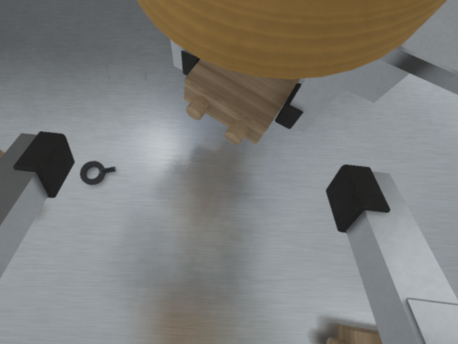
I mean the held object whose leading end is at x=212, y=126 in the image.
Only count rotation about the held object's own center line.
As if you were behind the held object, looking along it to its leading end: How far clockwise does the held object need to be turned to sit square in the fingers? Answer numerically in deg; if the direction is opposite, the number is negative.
3
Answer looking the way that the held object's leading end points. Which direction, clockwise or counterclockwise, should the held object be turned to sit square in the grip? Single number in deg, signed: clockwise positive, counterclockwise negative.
3
